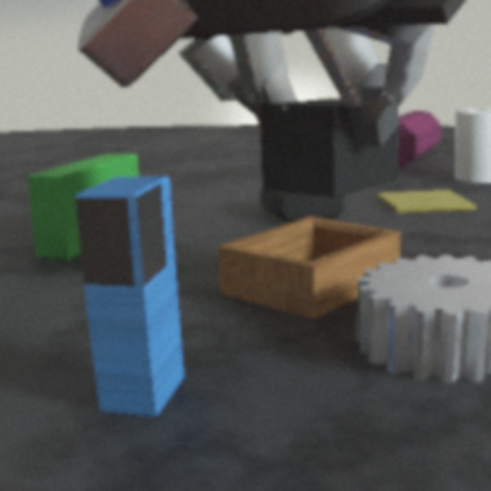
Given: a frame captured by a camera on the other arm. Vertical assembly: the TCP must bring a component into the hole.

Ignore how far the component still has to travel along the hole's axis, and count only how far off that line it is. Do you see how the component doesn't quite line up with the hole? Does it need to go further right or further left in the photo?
It needs to go further left.
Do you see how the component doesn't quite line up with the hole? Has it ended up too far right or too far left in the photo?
It's ended up too far right.
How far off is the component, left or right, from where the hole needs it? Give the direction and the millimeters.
8.4 mm right
